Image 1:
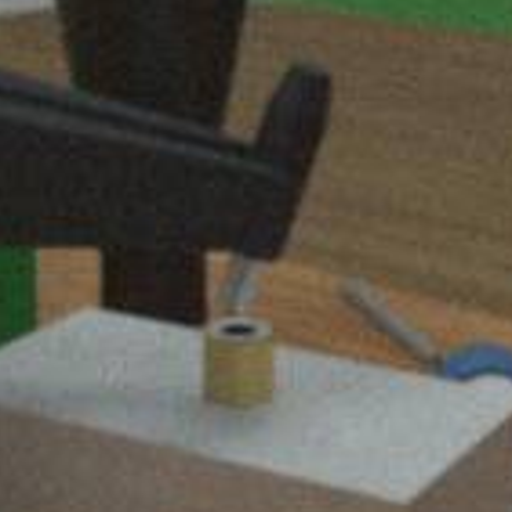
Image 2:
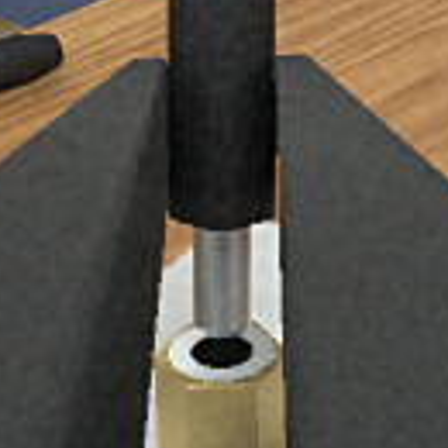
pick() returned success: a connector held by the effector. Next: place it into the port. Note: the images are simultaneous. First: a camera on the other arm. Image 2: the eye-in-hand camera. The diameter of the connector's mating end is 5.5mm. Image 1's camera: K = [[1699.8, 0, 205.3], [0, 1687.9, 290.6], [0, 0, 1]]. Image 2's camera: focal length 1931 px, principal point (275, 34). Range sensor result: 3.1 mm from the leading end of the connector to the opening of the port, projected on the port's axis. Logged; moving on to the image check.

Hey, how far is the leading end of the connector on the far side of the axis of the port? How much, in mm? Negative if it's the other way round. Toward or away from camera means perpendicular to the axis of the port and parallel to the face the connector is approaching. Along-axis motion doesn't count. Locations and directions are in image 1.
0

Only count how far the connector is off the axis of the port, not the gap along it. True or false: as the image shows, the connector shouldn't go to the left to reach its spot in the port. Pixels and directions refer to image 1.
True

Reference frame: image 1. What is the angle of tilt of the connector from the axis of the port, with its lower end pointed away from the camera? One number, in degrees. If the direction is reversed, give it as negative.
1

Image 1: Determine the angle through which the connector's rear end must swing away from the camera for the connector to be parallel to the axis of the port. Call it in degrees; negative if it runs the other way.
1

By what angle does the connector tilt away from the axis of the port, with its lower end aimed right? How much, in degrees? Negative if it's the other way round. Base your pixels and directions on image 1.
-17

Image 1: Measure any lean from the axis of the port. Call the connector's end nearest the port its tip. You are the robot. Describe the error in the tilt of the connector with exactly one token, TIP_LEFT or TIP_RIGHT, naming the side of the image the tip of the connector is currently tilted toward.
TIP_LEFT
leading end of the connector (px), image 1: (229, 311)
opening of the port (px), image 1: (238, 329)
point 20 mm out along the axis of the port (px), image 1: (239, 208)
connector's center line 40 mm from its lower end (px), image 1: (310, 75)
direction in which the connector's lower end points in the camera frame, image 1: [-0.30, 0.90, 0.32]
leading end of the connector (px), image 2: (222, 331)
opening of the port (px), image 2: (222, 351)
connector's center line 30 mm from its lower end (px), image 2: (221, 11)
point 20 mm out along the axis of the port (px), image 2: (214, 163)
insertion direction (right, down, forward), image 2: [0.02, 0.92, 0.40]
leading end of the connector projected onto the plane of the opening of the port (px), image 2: (223, 360)
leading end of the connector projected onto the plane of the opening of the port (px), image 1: (229, 330)
